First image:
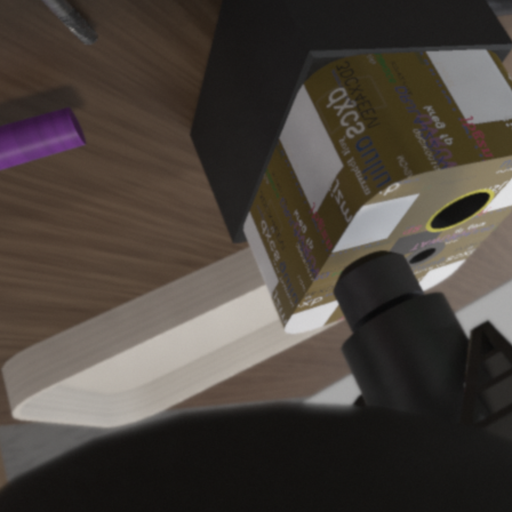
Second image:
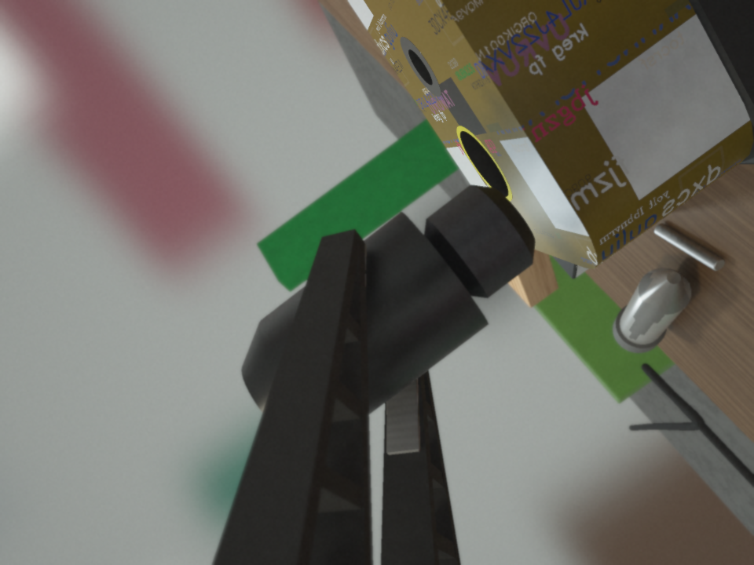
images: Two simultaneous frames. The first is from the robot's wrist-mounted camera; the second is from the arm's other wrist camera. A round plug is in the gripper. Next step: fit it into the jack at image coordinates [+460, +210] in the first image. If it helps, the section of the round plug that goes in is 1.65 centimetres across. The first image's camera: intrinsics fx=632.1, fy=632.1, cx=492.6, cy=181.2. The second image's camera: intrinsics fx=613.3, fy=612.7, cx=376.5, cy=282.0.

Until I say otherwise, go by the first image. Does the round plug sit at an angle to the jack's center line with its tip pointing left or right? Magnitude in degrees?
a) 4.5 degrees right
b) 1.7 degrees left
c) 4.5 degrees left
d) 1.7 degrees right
b
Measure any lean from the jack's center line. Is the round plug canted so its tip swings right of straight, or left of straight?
Left
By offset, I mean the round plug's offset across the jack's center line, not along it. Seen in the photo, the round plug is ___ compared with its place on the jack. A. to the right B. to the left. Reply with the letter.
B
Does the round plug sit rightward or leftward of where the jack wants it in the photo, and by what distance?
Leftward, 25.3 mm
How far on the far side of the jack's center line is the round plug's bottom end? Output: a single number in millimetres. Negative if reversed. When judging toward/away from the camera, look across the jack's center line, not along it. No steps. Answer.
-22.7
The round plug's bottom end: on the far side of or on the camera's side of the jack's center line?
Camera's side
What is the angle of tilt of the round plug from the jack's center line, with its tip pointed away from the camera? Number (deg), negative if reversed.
0.8
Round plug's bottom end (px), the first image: (364, 265)
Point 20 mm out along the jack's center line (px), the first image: (497, 278)
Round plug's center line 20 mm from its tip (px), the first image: (407, 349)
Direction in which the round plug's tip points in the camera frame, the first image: [-0.50, -0.80, 0.34]
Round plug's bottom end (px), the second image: (512, 215)
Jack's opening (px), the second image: (484, 164)
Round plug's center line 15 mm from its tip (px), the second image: (439, 271)
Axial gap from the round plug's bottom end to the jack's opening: 8.6 mm
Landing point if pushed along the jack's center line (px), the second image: (555, 184)
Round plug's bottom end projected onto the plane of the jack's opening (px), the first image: (348, 231)
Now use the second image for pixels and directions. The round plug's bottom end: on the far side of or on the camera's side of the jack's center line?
Camera's side
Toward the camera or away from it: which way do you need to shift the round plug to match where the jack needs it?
Away
